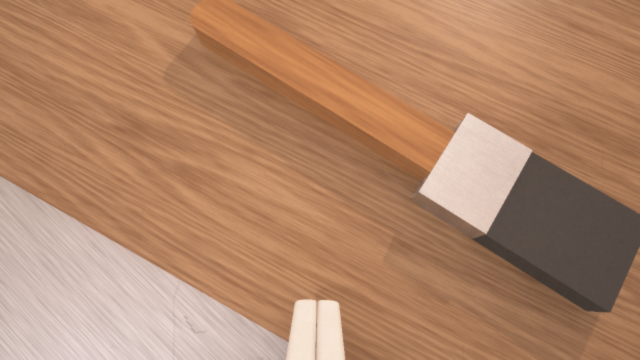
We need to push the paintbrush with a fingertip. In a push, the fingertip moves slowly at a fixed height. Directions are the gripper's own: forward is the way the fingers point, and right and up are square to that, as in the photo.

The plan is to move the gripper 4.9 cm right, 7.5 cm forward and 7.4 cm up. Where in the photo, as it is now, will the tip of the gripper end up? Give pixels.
[442, 43]

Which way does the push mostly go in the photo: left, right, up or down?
up

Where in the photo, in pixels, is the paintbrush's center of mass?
[424, 148]

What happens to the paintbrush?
It slides, and turns clockwise by about 30° (seen from above).
